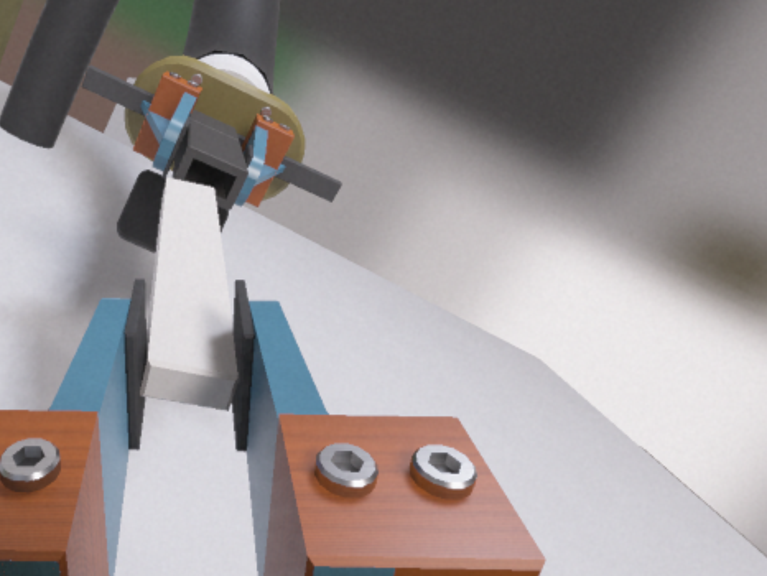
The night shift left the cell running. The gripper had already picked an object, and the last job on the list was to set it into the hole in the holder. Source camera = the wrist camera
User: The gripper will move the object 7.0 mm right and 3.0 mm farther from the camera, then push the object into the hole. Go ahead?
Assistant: No. Roll the object 11.0° clockwise, as seen from its back end. Then make that move, and push it straight in.
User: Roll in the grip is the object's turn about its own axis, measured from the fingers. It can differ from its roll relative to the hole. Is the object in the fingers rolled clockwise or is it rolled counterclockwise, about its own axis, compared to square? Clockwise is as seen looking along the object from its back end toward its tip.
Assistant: Clockwise
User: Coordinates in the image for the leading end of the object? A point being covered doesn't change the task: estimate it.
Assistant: [187, 193]
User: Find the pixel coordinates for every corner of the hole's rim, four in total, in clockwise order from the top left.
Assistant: [193, 157], [237, 177], [225, 199], [182, 181]
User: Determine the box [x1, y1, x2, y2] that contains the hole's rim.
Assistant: [182, 157, 237, 199]
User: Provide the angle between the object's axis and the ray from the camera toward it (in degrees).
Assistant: 17.6°
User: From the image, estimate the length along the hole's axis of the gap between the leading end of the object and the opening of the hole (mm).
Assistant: 24.5 mm
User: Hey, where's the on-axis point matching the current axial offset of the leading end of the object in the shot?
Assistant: [211, 202]
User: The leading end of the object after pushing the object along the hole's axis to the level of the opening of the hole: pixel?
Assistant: [188, 171]
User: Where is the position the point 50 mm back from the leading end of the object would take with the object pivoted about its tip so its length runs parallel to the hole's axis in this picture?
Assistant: [185, 260]
